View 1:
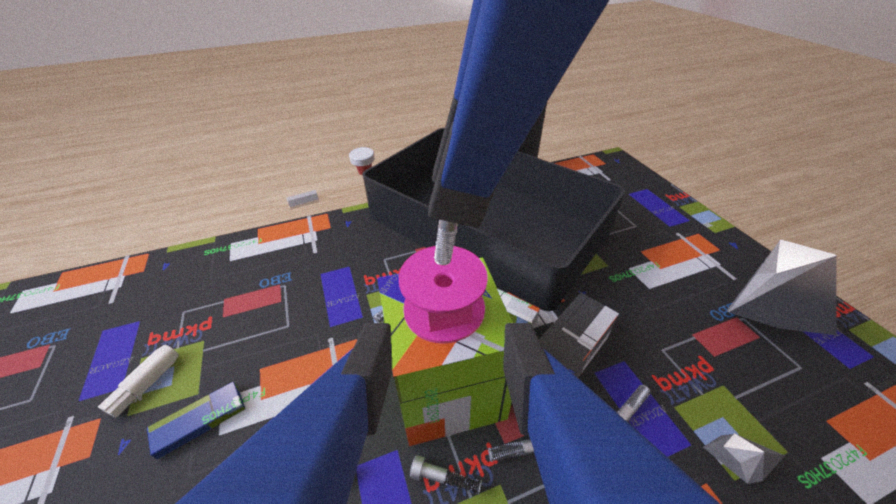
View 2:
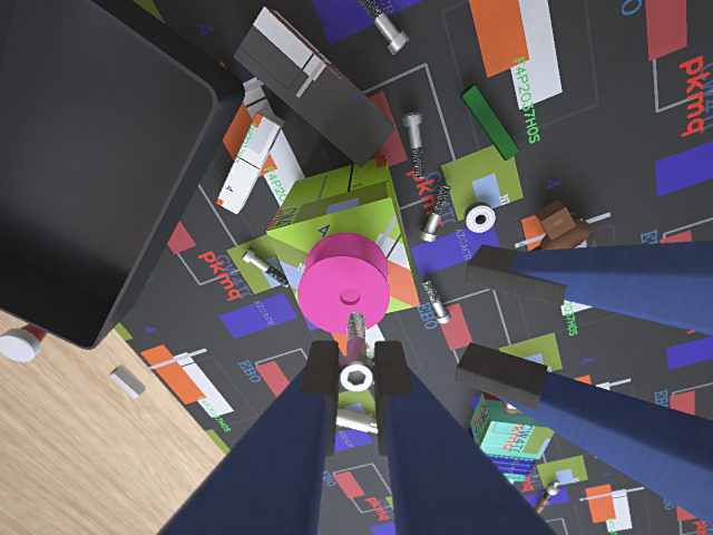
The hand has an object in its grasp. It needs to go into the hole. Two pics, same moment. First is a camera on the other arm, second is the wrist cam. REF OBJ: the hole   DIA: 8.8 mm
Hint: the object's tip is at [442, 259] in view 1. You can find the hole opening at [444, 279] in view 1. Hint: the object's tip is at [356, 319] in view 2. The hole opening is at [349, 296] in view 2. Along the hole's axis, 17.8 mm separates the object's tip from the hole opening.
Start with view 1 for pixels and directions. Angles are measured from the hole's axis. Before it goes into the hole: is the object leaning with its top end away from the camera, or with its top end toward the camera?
toward

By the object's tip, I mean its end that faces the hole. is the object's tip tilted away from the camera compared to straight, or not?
yes

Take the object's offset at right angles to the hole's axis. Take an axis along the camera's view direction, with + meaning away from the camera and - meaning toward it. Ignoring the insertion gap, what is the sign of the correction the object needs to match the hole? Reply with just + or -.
+

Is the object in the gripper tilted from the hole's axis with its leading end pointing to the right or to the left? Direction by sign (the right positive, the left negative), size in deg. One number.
-7

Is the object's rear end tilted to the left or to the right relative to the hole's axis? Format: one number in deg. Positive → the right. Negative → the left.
+7

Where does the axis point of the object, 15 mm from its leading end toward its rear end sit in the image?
[446, 235]

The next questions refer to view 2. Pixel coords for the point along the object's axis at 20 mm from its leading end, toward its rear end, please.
[356, 344]

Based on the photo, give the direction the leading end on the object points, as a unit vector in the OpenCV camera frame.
[0.00, -0.37, 0.93]

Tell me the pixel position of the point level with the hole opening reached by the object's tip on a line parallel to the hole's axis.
[357, 296]

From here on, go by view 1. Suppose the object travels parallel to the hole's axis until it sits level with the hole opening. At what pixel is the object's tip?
[443, 285]
